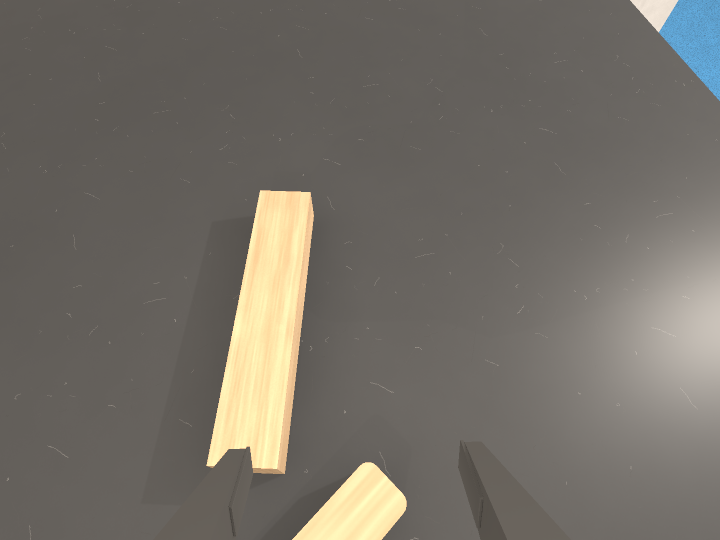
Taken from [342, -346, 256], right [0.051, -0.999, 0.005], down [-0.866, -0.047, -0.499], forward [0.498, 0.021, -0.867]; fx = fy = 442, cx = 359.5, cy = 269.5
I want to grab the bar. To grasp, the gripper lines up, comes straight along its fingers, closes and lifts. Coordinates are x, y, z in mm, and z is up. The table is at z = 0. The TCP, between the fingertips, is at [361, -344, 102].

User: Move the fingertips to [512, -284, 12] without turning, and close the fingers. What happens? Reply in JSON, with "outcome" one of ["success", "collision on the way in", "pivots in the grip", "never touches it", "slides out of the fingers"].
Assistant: {"outcome": "success"}

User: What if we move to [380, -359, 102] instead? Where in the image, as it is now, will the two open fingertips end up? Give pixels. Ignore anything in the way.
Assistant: [303, 401] and [497, 396]

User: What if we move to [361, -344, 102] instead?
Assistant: [252, 457] and [458, 451]

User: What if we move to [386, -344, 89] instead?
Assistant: [271, 391] and [447, 386]

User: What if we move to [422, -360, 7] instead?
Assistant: [330, 366] and [446, 363]

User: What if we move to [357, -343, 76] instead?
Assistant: [260, 478] and [440, 472]

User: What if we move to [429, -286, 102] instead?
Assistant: [136, 268] and [303, 264]

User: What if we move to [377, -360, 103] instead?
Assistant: [304, 409] and [500, 403]
